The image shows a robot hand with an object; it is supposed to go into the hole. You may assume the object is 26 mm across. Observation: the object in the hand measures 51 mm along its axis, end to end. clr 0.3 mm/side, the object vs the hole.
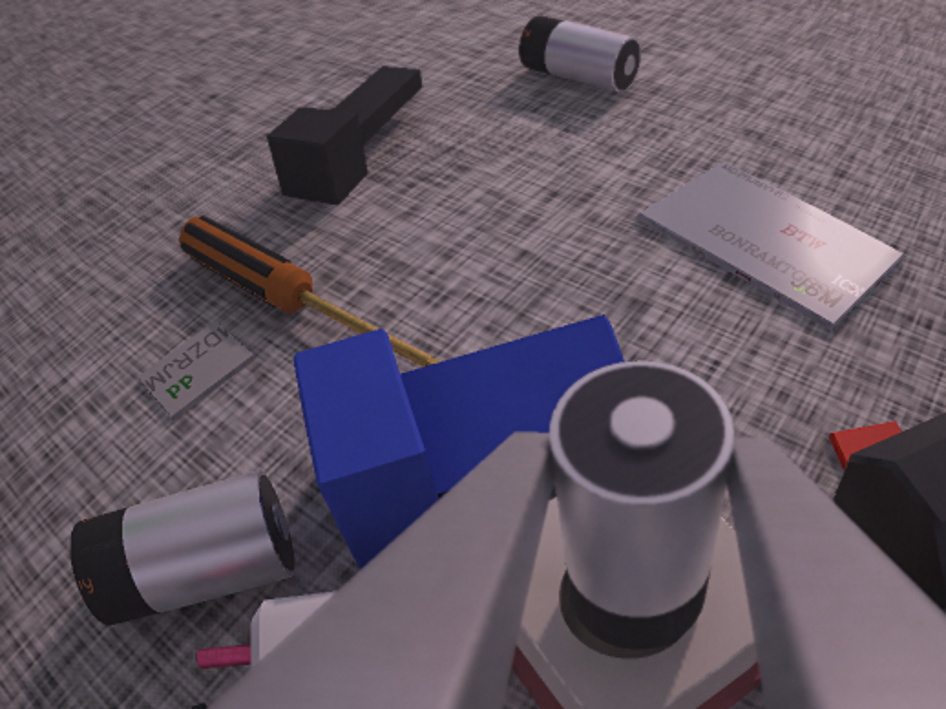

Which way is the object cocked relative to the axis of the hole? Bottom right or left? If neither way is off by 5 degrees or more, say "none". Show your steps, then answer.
Bottom at [637, 588]
50 mm back along its center line: [641, 426]
If it were straight, that would be at [649, 427]
The difference has a component of 7.9 px left
At about 7.14 px/mm, that's 7.9 / 7.14 = 1.1 mm
Its top leans asin(1.1 / 50) = 1° that way, so its bottom points right
Answer: none
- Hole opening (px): [628, 595]
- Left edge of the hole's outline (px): [559, 590]
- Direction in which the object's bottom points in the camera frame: [-0.01, 0.71, 0.70]
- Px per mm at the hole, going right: 5.2
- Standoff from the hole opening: 1.9 mm
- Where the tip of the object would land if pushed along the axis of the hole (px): [637, 592]
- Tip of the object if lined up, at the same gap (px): [628, 591]
